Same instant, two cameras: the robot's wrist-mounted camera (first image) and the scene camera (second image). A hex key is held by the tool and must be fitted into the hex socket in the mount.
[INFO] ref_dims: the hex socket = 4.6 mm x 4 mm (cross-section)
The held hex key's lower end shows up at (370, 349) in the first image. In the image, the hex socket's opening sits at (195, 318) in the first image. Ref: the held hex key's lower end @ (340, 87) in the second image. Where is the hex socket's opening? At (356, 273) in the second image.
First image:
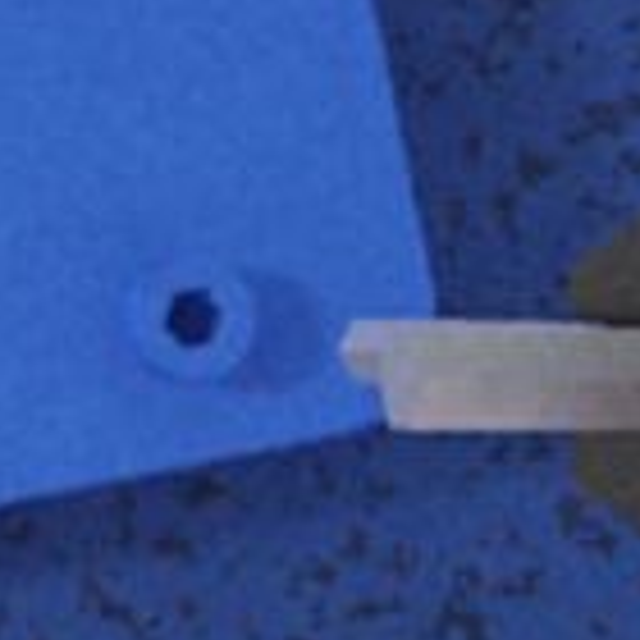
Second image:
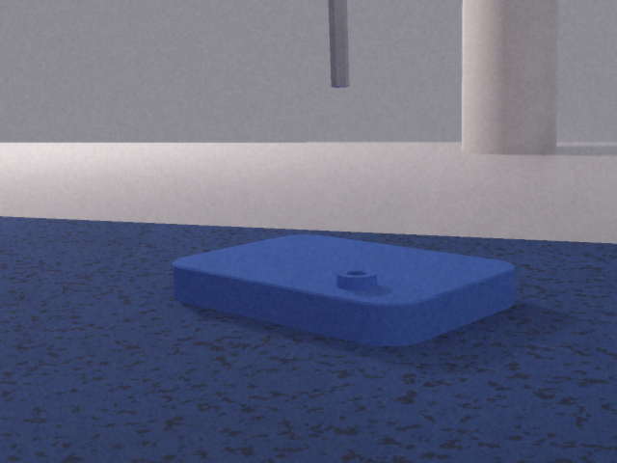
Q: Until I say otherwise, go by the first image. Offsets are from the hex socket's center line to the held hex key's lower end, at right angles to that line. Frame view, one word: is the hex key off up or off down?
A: down
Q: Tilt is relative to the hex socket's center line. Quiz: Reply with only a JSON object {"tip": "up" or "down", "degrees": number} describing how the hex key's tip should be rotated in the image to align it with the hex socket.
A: {"tip": "down", "degrees": 2}
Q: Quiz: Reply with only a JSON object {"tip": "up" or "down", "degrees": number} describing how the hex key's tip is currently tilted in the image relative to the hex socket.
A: {"tip": "up", "degrees": 2}
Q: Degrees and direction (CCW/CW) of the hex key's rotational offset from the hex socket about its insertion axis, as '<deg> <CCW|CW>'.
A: 11 CW
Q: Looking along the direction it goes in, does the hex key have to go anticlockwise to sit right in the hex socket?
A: Yes
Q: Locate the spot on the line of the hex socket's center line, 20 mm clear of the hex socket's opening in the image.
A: (279, 308)
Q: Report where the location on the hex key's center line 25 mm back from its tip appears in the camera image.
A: (577, 362)
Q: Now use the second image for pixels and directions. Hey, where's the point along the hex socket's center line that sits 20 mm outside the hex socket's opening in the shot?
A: (355, 181)
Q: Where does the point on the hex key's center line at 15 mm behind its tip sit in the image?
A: (338, 13)
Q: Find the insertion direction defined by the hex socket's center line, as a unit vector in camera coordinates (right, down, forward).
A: [0.02, 0.98, 0.18]
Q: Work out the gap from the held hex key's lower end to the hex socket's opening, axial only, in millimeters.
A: 40.0 mm
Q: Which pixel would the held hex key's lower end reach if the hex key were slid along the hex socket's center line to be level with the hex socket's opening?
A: (342, 274)
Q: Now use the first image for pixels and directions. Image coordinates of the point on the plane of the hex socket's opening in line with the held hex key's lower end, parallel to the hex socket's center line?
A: (180, 360)
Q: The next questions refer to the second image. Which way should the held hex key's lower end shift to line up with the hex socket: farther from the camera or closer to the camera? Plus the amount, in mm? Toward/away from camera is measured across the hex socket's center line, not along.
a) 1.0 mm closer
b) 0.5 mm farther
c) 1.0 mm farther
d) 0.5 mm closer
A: c
